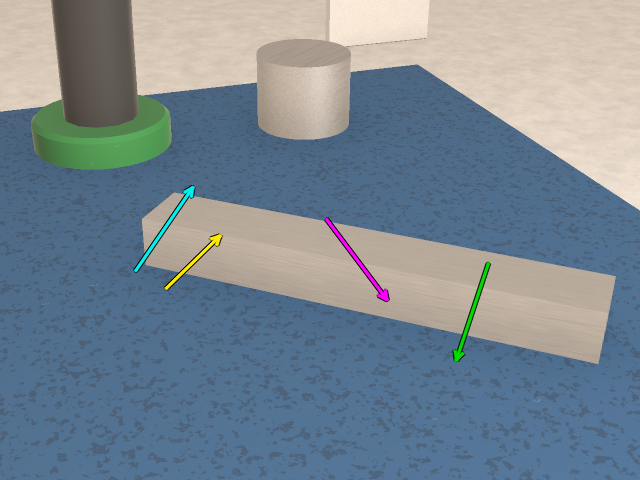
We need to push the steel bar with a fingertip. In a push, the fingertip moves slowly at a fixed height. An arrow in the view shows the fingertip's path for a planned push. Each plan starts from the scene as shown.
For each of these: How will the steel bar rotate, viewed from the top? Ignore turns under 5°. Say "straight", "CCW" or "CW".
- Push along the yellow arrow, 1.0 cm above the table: CW
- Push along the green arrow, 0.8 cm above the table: CW
